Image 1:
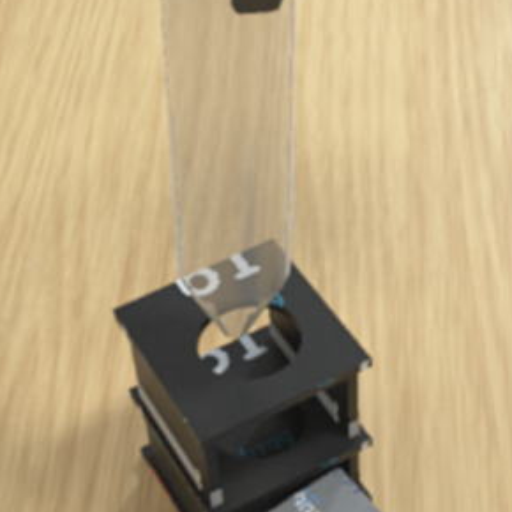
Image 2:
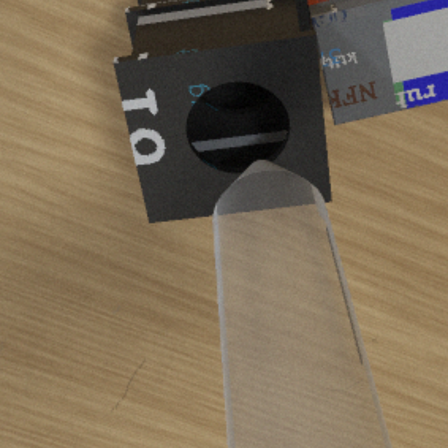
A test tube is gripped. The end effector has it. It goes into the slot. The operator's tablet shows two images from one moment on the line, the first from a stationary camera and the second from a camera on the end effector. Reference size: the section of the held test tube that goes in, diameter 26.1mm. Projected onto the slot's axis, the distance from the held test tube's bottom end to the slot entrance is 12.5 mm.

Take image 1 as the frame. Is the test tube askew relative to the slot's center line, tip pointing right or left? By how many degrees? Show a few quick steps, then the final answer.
Tip at (234, 328)
50 mm back along its center line: (232, 181)
If it were straight, that would be at (218, 178)
The difference has a component of 13.2 px right
At about 4.6 px/mm, that's 13.2 / 4.6 = 2.9 mm
Its tail end leans asin(2.9 / 50) = 3° that way, so its tip points left
=> left, 3°
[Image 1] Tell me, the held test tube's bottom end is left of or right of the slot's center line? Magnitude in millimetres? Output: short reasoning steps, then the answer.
Tip at (234, 328), slot at (249, 338)
Gap along the axis ≈ 12.5 mm
Pushed straight in, it lands at (238, 361)
Its miss has a component of 13.4 px left
Scale that way ≈ 3.98 px/mm
Offset = 13.4 / 3.98 = 3.4 mm
=> left, 3.4 mm
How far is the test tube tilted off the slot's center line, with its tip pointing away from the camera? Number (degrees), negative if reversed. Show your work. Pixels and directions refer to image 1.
Tip at (234, 328)
50 mm back along its center line: (232, 181)
If it were straight, that would be at (218, 178)
The difference has a component of 4.8 px towards the camera
At about 3.13 px/mm, that's 4.8 / 3.13 = 1.5 mm
Its tail end leans asin(1.5 / 50) = 2° that way, so its tip points away from the camera
=> 2
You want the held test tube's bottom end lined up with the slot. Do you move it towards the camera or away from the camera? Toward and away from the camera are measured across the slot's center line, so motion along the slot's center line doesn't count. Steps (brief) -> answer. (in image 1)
Image 1: tip at (234, 328), slot at (249, 338)
Image 2: tip at (261, 171), slot at (237, 128)
Let g be the gap along the axis, d the offset away from image 1's camera, and s the offset to the right in image 1
s ≈ -3.4 mm
In image 1 it looks 2.8 mm out along the axis: 0.65 g + 0.76 d + 0.01 s = 2.8
In image 2 it looks 5.6 mm across the axis (right is positive): -0.95 d + 0.31 s = 5.6
Solving: g = 12.5 mm, d = -7.0 mm
=> away
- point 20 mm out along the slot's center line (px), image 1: (244, 285)
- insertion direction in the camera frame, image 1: [0.05, 0.71, 0.71]
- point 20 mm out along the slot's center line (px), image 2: (238, 169)
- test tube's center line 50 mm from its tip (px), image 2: (281, 289)
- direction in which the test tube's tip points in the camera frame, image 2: [-0.01, -0.51, 0.86]
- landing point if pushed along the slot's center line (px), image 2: (260, 146)
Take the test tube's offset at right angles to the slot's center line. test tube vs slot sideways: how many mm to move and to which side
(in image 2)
5.5 mm, left
